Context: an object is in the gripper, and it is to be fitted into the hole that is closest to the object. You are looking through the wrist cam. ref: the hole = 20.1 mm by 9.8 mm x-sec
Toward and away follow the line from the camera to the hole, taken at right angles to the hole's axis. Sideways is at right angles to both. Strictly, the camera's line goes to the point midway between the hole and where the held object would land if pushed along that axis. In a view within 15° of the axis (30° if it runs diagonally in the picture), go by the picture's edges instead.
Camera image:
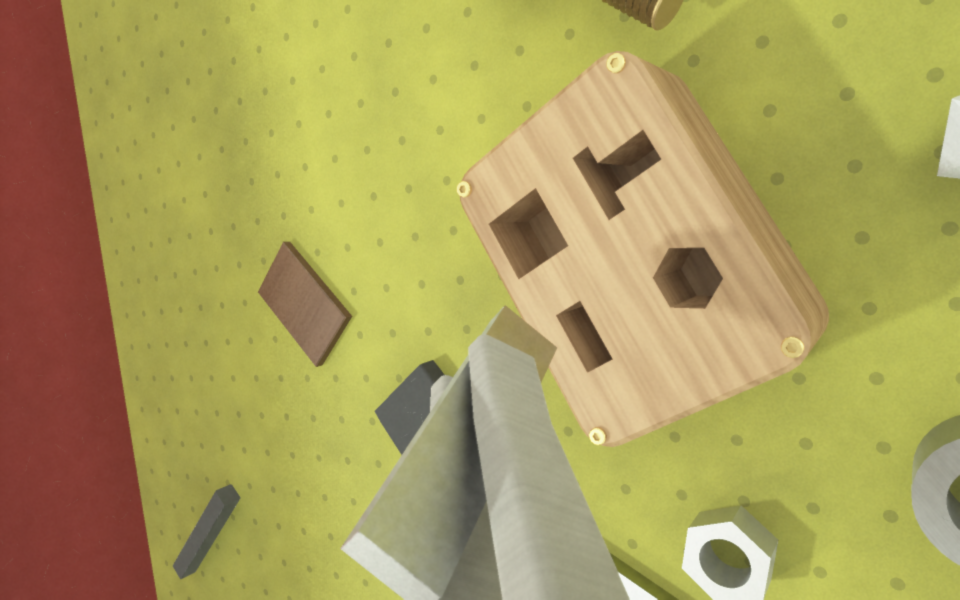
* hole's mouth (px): (583, 336)
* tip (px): (523, 334)
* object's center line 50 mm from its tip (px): (449, 465)
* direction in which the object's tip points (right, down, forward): [0.35, -0.46, 0.82]

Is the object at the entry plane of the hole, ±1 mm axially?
no
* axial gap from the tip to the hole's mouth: 34.4 mm
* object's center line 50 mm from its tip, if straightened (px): (396, 378)
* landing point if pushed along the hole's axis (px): (580, 314)

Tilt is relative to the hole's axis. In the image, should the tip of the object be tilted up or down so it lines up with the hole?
down

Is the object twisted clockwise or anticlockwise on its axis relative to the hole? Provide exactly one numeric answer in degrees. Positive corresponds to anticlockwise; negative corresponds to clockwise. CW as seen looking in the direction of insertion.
12

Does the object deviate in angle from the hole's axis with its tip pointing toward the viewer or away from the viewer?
away

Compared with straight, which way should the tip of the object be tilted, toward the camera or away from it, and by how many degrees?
Toward the camera, 2°

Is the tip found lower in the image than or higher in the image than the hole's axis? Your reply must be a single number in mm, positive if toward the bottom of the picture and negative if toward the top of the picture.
-6.7

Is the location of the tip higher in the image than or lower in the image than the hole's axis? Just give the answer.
higher
